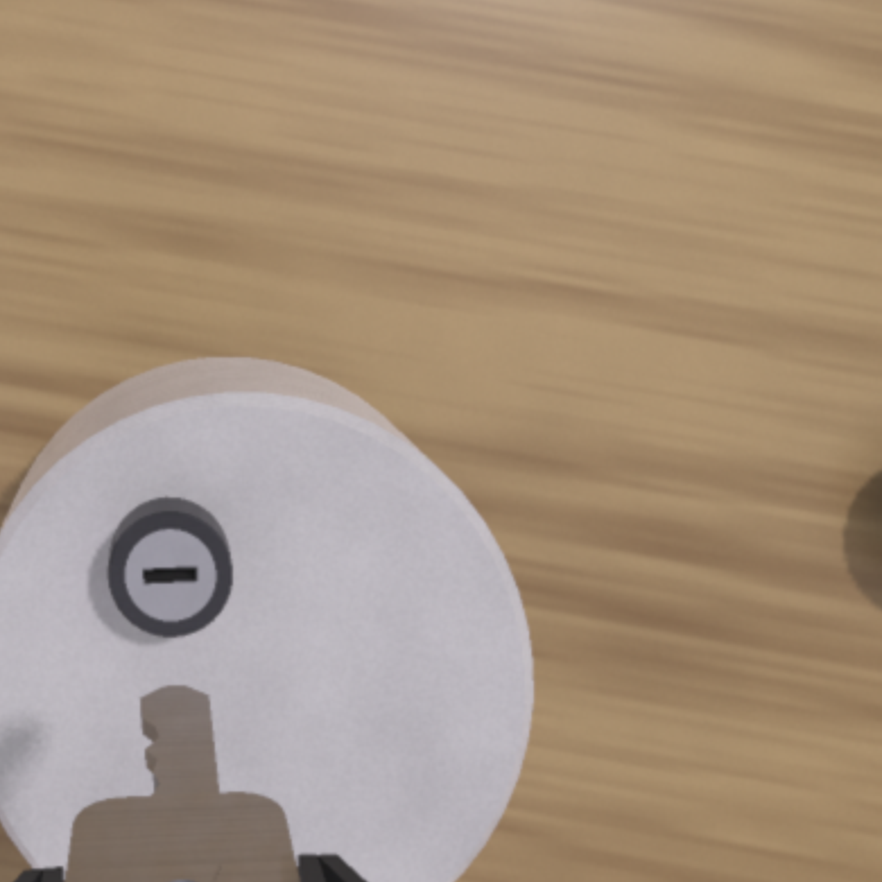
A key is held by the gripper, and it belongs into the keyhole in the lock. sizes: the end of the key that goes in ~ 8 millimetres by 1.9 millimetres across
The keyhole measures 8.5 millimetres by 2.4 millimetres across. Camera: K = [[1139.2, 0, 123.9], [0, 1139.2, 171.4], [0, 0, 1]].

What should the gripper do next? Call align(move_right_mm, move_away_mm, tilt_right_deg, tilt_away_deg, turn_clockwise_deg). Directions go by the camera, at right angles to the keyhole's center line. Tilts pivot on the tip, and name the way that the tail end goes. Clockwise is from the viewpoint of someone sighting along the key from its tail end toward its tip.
align(0.1, 0.1, 0, 0, 0)

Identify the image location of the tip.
(174, 693)

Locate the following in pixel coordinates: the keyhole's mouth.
(170, 575)

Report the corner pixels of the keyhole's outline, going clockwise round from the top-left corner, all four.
(142, 568), (197, 565), (198, 581), (143, 584)

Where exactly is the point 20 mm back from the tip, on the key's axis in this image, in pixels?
(177, 780)

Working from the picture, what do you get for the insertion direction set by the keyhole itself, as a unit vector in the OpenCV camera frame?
[0.03, 0.02, 1.00]

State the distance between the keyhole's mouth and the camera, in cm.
18.7 cm

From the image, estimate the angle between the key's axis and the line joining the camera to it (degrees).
23

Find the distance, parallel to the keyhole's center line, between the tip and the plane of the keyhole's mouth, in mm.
42.4 mm

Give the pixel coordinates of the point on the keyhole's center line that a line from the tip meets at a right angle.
(175, 694)

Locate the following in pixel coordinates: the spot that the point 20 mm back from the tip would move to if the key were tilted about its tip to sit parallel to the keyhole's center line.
(177, 780)

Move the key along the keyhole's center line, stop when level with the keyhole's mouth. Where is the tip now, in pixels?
(169, 574)

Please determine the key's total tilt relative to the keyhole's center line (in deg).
0
